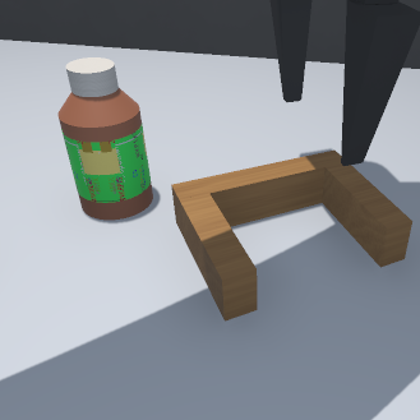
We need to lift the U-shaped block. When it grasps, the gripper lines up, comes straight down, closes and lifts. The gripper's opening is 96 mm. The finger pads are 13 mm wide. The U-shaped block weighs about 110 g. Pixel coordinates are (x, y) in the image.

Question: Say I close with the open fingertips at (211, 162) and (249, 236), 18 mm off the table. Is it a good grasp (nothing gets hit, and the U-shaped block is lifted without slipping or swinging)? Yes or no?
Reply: Yes
